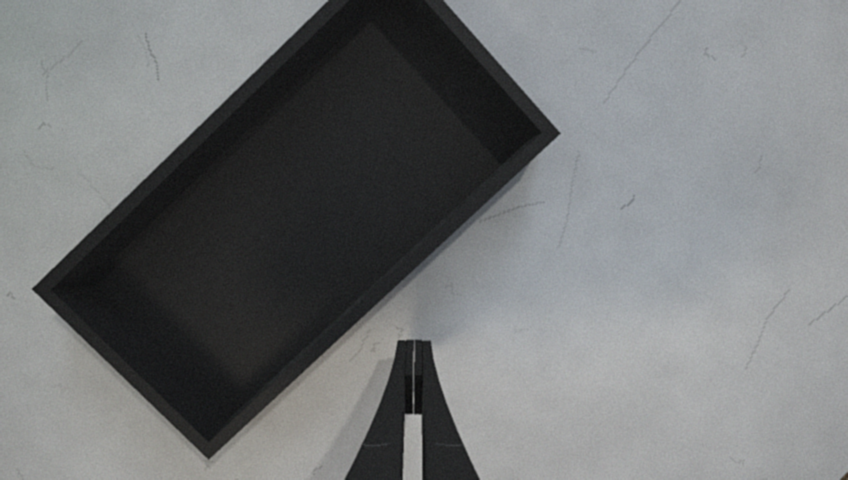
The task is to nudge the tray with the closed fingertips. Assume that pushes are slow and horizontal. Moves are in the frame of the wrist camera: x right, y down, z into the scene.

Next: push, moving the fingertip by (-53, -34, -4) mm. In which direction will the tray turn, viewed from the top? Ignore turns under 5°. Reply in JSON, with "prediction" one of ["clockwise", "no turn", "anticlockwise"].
{"prediction": "clockwise"}

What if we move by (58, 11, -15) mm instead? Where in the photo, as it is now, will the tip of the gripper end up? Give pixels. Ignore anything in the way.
(616, 412)

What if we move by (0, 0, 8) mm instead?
(414, 352)

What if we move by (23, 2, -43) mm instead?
(515, 424)

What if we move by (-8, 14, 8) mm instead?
(390, 393)
